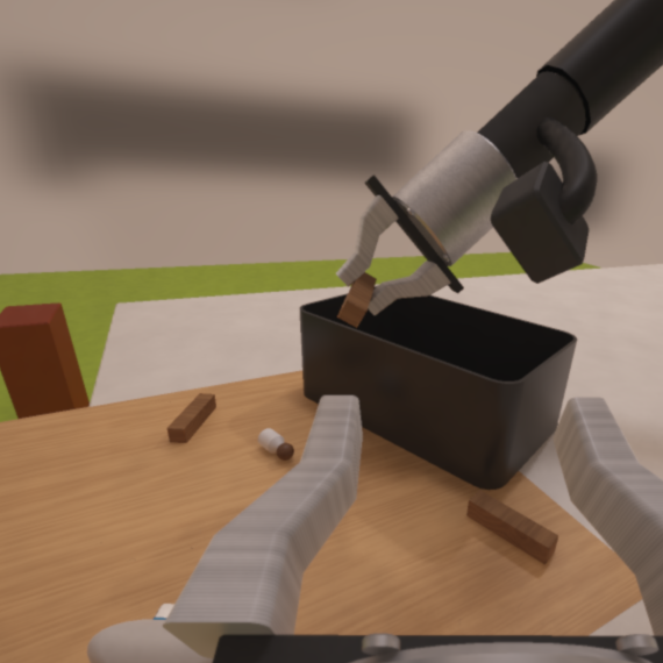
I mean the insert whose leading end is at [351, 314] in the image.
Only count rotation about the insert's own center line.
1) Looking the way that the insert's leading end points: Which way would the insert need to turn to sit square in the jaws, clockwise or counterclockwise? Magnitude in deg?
counterclockwise, 19°
